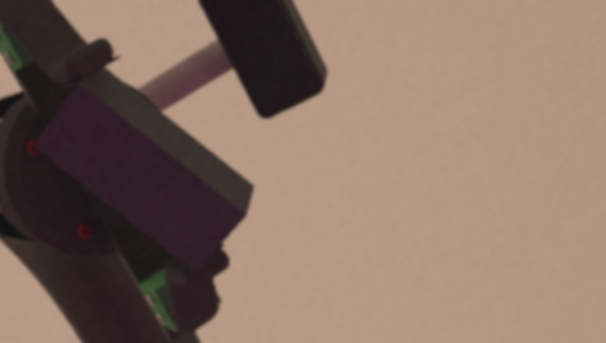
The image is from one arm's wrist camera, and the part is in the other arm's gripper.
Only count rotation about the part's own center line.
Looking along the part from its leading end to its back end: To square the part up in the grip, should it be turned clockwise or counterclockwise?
clockwise

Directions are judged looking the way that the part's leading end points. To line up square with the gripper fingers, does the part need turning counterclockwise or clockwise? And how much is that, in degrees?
counterclockwise, 23 deg

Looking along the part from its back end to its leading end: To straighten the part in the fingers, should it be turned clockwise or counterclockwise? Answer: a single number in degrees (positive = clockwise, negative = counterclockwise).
-23
